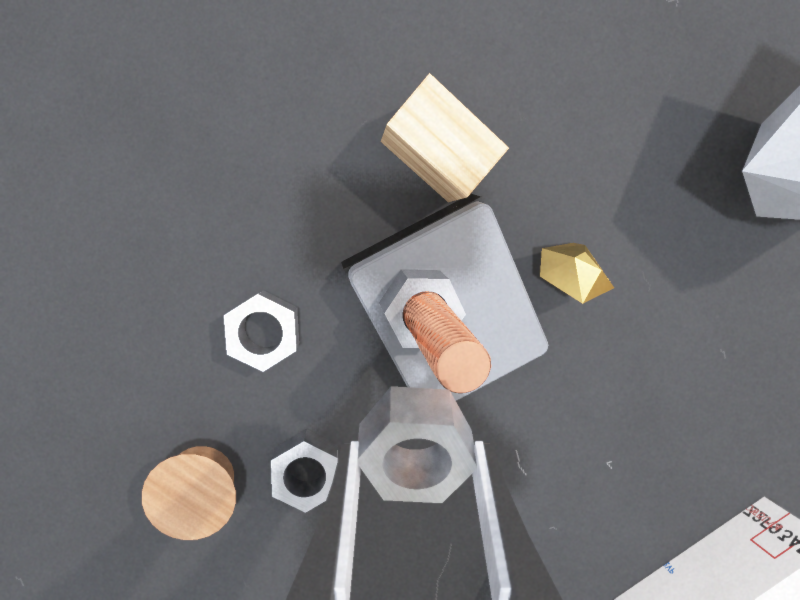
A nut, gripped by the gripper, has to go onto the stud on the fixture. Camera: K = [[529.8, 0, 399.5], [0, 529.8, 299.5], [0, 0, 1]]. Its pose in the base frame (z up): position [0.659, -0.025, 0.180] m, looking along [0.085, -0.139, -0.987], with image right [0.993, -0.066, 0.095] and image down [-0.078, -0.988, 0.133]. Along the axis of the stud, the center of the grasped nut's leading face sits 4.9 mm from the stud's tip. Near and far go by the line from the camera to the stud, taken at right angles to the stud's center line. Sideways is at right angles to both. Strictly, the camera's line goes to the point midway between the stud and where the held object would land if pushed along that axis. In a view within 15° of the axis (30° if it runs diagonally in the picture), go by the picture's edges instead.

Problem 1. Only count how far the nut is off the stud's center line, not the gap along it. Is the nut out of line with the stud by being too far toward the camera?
No
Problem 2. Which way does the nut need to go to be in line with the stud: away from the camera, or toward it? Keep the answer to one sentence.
It needs to go toward the camera.
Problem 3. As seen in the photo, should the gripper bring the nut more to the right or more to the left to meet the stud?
It should bring it more to the right.
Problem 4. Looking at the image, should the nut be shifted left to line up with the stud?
No
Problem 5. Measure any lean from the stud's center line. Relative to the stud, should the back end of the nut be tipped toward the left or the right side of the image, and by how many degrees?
Toward the right side, 14.0 degrees
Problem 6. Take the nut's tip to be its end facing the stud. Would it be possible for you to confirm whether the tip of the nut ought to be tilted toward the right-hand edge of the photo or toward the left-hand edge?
It ought to be tilted toward the left-hand edge.
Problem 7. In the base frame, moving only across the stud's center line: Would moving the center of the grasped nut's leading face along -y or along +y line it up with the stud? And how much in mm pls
12.6 mm +y
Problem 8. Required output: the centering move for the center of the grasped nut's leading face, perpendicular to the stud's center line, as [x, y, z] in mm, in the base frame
[14.9, 12.6, 1.0]
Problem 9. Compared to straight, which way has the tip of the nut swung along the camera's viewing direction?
Toward the camera
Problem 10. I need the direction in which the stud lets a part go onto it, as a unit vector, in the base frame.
[-0.07, 0.16, -0.98]
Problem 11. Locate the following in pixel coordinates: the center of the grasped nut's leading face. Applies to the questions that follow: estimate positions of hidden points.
[415, 426]
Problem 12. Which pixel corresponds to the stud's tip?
[464, 368]
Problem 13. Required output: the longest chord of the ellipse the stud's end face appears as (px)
54
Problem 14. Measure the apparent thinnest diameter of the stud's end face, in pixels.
47
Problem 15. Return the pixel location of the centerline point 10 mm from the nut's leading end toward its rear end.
[416, 453]
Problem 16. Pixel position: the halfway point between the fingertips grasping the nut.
[416, 456]
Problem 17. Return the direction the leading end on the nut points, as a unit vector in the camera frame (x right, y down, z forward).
[0.00, -0.48, 0.88]
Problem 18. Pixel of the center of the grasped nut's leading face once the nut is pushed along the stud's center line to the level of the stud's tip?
[412, 417]
